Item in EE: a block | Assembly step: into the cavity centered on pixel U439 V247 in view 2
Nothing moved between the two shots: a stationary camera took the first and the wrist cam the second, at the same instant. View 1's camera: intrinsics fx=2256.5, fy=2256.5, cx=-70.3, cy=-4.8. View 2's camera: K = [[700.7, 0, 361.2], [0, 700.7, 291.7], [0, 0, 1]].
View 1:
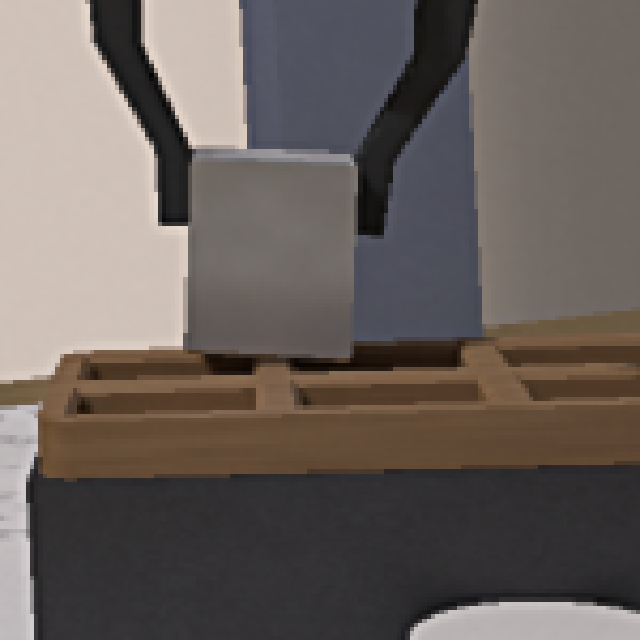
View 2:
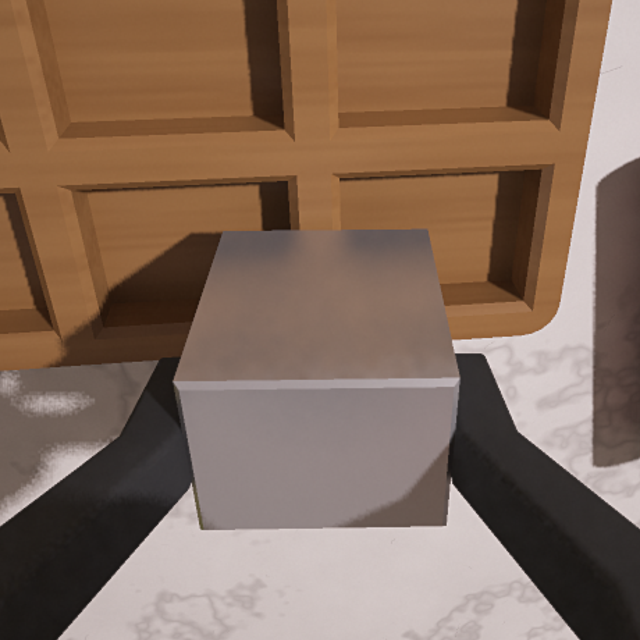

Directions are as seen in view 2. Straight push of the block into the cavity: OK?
No. Tilt the block's rear end 5° to the right, pivoting on its leading end. Shift the block 28 mm to the right and 3 mm nearer to the camera. Then guide it straight in.
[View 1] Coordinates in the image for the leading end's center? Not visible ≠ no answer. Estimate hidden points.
[265, 347]
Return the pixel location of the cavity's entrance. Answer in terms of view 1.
[170, 364]
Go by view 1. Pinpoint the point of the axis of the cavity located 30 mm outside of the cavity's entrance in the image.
[164, 256]
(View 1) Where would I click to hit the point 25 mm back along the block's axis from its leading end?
[269, 258]
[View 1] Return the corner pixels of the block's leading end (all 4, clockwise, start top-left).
[189, 333], [340, 342], [346, 362], [187, 353]
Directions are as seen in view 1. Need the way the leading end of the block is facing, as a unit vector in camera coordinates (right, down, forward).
[-0.04, 1.00, 0.02]
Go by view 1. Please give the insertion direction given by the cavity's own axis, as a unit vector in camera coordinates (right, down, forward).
[0.06, 1.00, 0.01]
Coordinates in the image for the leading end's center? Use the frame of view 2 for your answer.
[327, 294]
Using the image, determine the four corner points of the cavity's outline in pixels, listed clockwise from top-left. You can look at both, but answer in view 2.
[340, 181], [544, 172], [525, 305], [343, 317]
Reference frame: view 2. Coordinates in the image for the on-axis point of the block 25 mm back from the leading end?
[325, 359]
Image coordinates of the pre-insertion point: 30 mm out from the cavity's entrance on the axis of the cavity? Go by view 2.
[471, 319]
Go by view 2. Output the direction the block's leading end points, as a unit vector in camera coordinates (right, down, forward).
[-0.02, -0.53, 0.85]
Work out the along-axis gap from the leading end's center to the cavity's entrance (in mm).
2
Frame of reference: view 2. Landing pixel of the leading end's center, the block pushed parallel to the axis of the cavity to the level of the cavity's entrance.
[327, 289]
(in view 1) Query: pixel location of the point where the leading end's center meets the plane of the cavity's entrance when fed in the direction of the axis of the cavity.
[266, 355]
